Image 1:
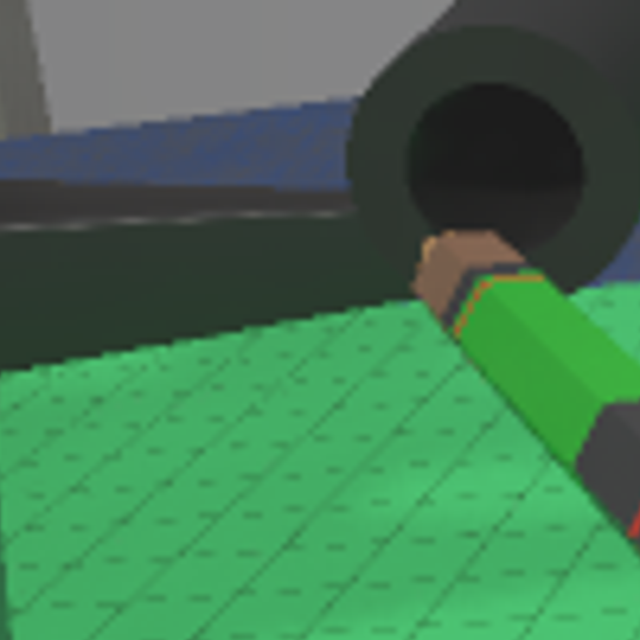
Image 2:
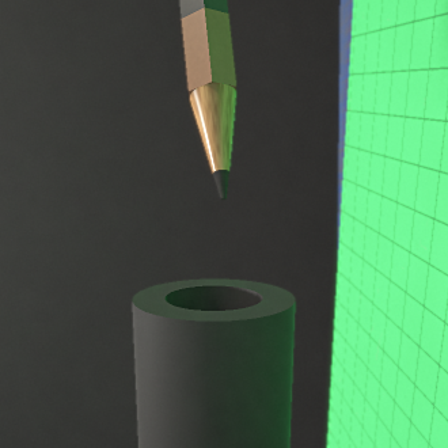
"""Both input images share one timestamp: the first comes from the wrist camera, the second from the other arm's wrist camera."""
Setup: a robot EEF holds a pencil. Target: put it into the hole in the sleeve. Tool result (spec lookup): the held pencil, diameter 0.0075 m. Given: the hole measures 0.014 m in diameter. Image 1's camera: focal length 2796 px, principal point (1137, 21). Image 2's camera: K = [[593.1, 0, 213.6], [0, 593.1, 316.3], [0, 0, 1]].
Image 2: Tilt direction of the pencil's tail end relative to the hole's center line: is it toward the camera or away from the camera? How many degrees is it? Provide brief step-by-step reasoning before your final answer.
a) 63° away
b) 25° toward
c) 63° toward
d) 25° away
If it were straight, the pencil would be seen about 84° from end-on
It's seen about 109° from end-on
Its tail end leans 109 - 84 = 25° away from the camera, so its leading end points toward the camera
Answer: d

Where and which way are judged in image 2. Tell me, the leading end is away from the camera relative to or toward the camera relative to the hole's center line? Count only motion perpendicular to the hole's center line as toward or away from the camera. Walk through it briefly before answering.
Image 2: leading end at (223, 198), hole at (213, 297)
Image 1: leading end at (428, 241), hole at (494, 170)
Let g be the gap along the axis, d the offset away from image 2's camera, and s the offset to the right in image 2
s ≈ 1.4 mm
In image 2 it looks 13.2 mm out along the axis: 0.97 g + 0.26 d = 13.2
In image 1 it looks -0.4 mm across the axis (right is positive): 0.77 d + 0.64 s = -0.4
Solving: g = 14.1 mm, d = -1.7 mm
Answer: Toward

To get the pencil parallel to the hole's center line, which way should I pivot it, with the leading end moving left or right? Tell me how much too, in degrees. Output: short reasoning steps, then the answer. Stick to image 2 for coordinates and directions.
Leading end at (223, 198)
20 mm back along its center line: (209, 60)
If it were straight, that would be at (224, 35)
The difference has a component of 15.1 px left
At about 7.61 px/mm, that's 15.1 / 7.61 = 2.0 mm
Its tail end leans asin(2.0 / 20) = 6° that way, so its leading end points right
Answer: 6° left
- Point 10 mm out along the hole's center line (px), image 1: (464, 207)
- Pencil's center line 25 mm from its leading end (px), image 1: (497, 311)
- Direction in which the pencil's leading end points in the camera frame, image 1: [-0.41, -0.11, 0.91]
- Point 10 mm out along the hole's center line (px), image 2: (213, 227)
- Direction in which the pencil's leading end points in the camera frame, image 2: [0.10, 0.99, -0.13]
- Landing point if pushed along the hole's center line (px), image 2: (223, 300)
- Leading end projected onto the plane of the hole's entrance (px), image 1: (473, 187)

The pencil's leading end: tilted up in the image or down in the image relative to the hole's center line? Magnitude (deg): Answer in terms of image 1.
5° down

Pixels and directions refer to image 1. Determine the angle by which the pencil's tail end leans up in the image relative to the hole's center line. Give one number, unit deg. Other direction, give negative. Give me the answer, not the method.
5

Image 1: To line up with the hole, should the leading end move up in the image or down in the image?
Up
